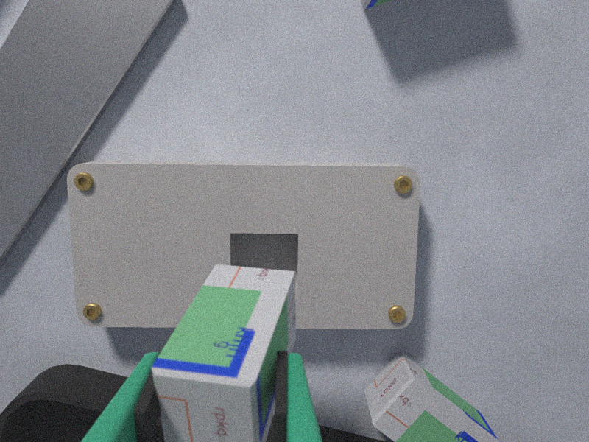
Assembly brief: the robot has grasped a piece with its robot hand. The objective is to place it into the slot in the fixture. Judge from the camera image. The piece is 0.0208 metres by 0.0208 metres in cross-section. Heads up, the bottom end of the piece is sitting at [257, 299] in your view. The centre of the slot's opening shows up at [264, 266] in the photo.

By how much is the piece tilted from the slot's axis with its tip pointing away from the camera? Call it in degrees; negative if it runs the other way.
-18
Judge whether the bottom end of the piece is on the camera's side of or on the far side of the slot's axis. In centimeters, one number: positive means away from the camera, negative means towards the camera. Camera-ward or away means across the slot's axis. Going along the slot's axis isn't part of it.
0.1
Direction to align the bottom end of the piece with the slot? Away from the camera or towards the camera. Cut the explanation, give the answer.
towards
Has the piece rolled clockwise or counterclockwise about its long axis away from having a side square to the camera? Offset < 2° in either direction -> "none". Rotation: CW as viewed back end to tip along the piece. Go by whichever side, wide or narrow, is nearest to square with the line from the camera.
counterclockwise
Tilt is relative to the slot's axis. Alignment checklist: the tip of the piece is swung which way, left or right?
right
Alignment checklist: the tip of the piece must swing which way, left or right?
left
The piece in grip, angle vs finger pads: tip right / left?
right
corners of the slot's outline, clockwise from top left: [230, 233], [298, 233], [297, 299], [230, 298]
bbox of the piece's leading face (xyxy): [220, 265, 293, 331]
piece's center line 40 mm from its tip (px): [206, 415]
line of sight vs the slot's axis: 16°
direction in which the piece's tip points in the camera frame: [0.19, -0.44, 0.88]
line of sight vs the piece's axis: 38°
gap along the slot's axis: 2.8 cm
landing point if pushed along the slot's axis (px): [263, 269]
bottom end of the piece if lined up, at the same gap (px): [258, 295]
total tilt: 20°
